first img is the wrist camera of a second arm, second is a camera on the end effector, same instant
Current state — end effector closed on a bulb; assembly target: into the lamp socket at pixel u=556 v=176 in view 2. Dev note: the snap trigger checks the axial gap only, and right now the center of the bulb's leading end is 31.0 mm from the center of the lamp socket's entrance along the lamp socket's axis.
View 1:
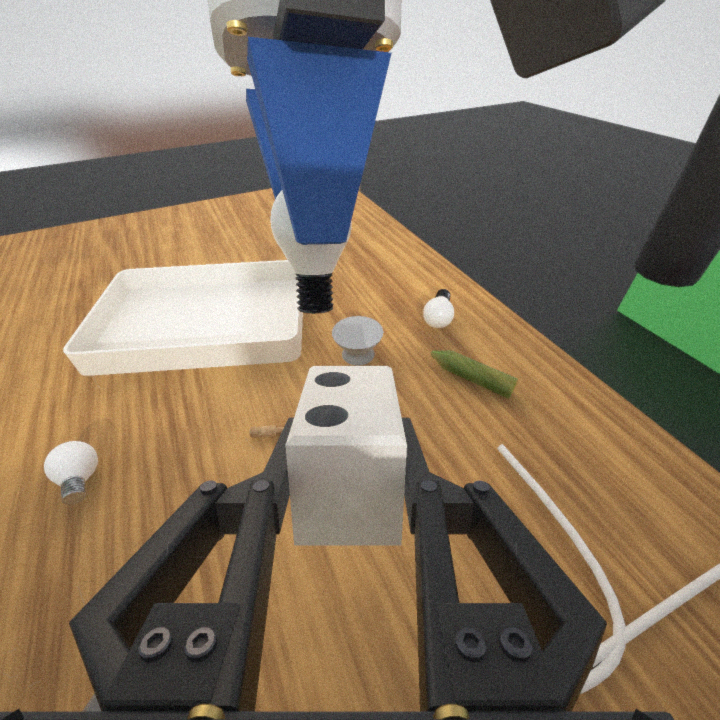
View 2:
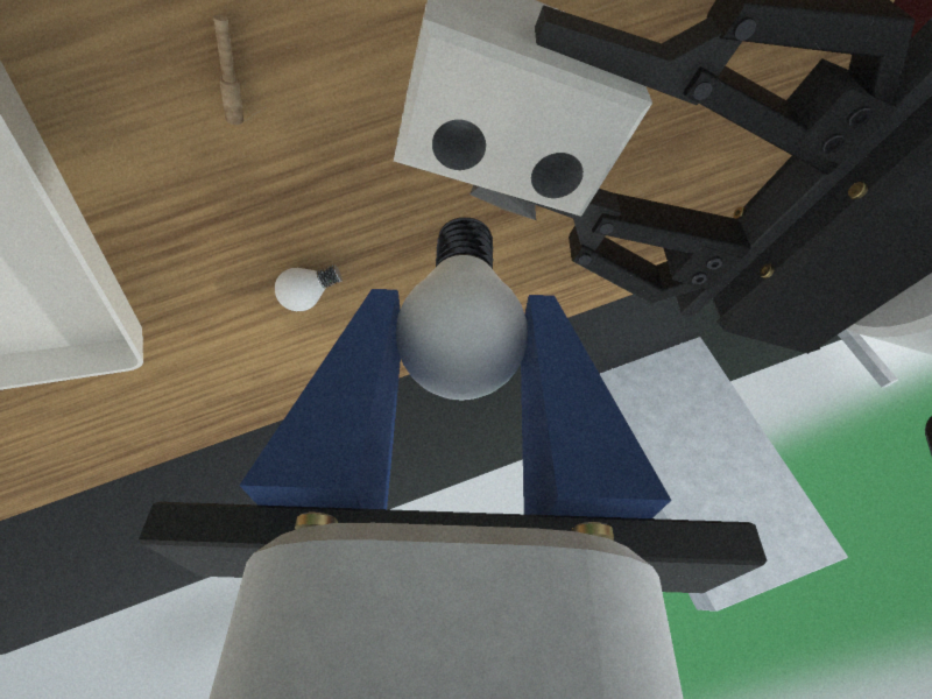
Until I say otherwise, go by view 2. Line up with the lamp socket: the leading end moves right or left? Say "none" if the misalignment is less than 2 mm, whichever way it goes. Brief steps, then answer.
Leading end at (465, 238), lamp socket at (556, 176)
Gap along the axis ≈ 31.0 mm
Pushed straight in, it lands at (467, 166)
Its miss has a component of 88.4 px left
Scale that way ≈ 3.48 px/mm
Offset = 88.4 / 3.48 = 25.4 mm
Answer: Right
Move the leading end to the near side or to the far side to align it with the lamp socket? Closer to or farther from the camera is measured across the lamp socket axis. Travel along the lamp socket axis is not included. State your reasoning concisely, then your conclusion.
View 2: leading end at (465, 238), lamp socket at (556, 176)
View 1: leading end at (315, 309), lamp socket at (326, 415)
Let g be the gap along the axis, d the offset away from view 2's camera, and s the offset to the right in view 2
s ≈ -25.4 mm
In view 2 it looks 9.4 mm out along the axis: 0.56 g + 0.82 d + 0.12 s = 9.4
In view 1 it looks 39.8 mm out along the axis: 0.87 g - 0.17 d - 0.47 s = 39.8
Solving: g = 30.9 mm, d = -5.9 mm
Answer: Far side
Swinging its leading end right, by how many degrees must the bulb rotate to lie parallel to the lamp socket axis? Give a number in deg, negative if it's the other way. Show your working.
Leading end at (465, 238)
30 mm back along its center line: (461, 331)
If it were straight, that would be at (461, 331)
The difference has a component of 0.0 px left
At about 4.65 px/mm, that's 0.0 / 4.65 = 0.0 mm
Its rear end leans asin(0.0 / 30) = 0° that way
Answer: 0
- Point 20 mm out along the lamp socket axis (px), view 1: (324, 361)
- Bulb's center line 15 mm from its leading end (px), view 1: (313, 269)
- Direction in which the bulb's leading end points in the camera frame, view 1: [0.00, 0.93, 0.37]
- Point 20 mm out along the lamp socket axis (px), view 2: (563, 220)
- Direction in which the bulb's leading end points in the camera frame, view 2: [0.03, -0.80, 0.59]
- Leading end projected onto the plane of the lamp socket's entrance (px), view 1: (318, 383)
